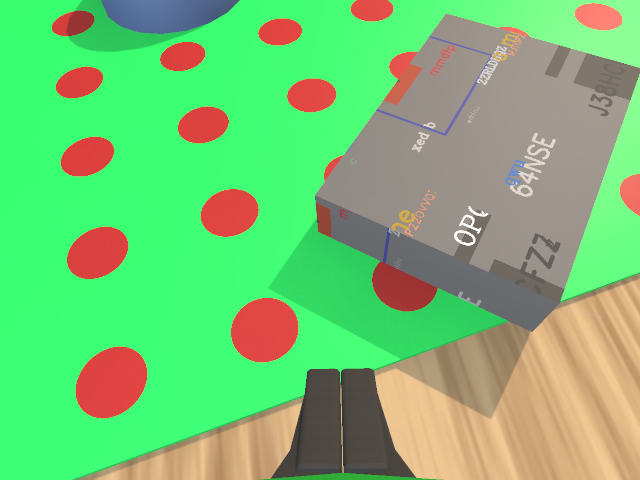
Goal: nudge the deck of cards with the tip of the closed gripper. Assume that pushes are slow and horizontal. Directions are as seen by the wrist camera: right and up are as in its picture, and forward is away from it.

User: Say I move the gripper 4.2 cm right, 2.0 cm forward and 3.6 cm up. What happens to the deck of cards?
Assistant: It slides, and turns counterclockwise by about 15° (seen from above).

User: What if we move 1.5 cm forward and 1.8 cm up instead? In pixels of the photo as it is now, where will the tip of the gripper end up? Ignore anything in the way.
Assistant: (338, 310)

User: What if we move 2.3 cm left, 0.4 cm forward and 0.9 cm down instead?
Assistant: (237, 438)

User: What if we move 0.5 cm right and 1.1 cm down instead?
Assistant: (366, 456)
